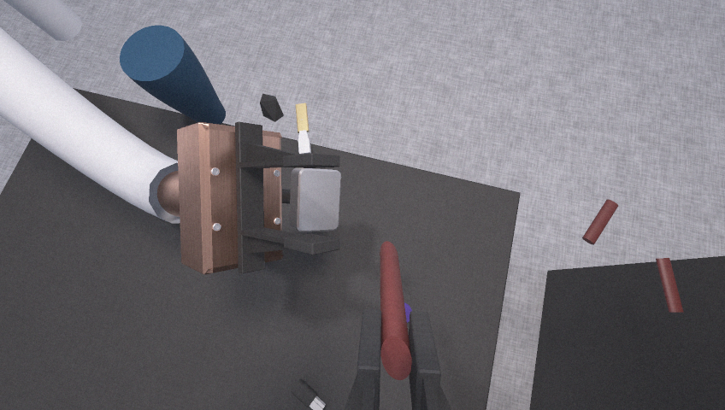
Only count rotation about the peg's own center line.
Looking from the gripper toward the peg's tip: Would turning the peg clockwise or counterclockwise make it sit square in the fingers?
clockwise
